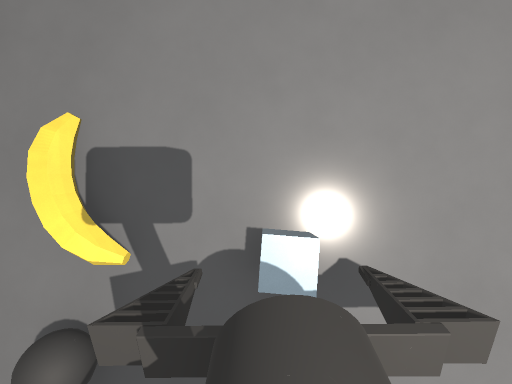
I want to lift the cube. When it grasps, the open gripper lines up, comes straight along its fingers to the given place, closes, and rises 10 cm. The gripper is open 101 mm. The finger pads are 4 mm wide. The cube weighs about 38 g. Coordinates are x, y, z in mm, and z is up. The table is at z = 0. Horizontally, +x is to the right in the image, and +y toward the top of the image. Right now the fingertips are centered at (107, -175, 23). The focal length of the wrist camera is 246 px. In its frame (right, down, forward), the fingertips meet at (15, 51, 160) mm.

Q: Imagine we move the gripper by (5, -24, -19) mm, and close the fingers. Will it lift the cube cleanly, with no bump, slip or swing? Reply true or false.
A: false

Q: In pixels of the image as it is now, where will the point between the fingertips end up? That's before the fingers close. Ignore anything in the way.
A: (285, 297)

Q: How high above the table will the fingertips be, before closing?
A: 4 mm
